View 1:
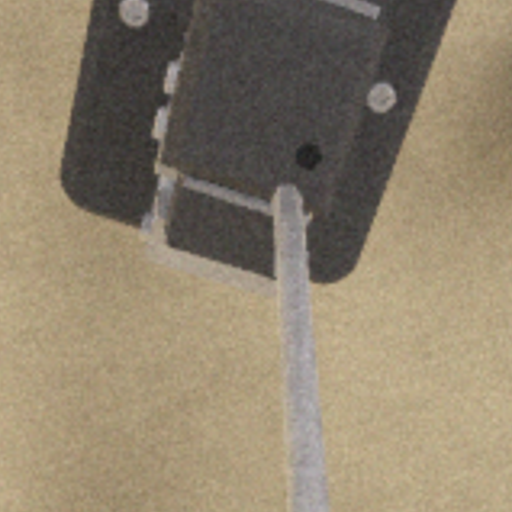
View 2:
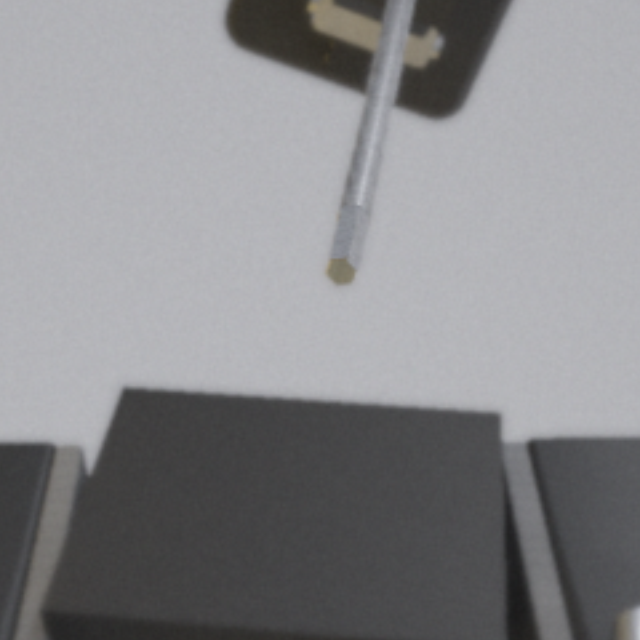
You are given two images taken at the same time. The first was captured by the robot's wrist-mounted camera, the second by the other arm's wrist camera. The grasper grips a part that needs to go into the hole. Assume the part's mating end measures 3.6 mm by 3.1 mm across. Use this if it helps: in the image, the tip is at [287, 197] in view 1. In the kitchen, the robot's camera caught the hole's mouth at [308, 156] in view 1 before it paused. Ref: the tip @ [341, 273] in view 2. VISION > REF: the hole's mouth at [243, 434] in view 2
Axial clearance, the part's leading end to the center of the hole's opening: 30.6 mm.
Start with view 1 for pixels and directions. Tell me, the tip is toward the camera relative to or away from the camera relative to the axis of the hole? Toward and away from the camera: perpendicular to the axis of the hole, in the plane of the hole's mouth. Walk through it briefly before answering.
View 1: tip at [287, 197], hole at [308, 156]
View 2: tip at [341, 273], hole at [243, 434]
Let g be the gap along the axis, d the offset away from view 1's camera, and s the offset to the right in view 1
s ≈ -2.8 mm
In view 1 it looks 4.5 mm out along the axis: 0.33 g + 0.94 d + 0.02 s = 4.5
In view 2 it looks 17.3 mm out along the axis: 0.65 g + 0.08 d + 0.75 s = 17.3
Solving: g = 30.6 mm, d = -5.9 mm
=> toward
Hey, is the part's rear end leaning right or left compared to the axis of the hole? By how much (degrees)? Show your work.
Tip at [287, 197]
50 mm back along its center line: [300, 387]
If it were straight, that would be at [286, 399]
The difference has a component of 13.8 px right
At about 10.56 px/mm, that's 13.8 / 10.56 = 1.3 mm
Its rear end leans asin(1.3 / 50) = 1° that way, so its tip points left
=> right, 1 deg
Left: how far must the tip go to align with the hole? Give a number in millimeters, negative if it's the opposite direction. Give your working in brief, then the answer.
Tip at [287, 197], hole at [308, 156]
Gap along the axis ≈ 30.6 mm
Pushed straight in, it lands at [287, 111]
Its miss has a component of 20.4 px left
Scale that way ≈ 7.25 px/mm
Offset = 20.4 / 7.25 = 2.8 mm
=> -2.8
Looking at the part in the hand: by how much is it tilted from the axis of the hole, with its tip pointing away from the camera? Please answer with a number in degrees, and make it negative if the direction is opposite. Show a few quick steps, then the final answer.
Tip at [287, 197]
50 mm back along its center line: [300, 387]
If it were straight, that would be at [286, 399]
The difference has a component of 11.5 px toward the camera
At about 9.66 px/mm, that's 11.5 / 9.66 = 1.2 mm
Its rear end leans asin(1.2 / 50) = 1° that way, so its tip points away from the camera
=> 1
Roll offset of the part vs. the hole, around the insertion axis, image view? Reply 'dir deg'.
ccw 19
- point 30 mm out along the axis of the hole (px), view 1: [310, 244]
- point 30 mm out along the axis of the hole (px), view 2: [291, 231]
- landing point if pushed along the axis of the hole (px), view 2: [306, 484]
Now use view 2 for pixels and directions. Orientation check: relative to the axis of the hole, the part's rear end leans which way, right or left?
right
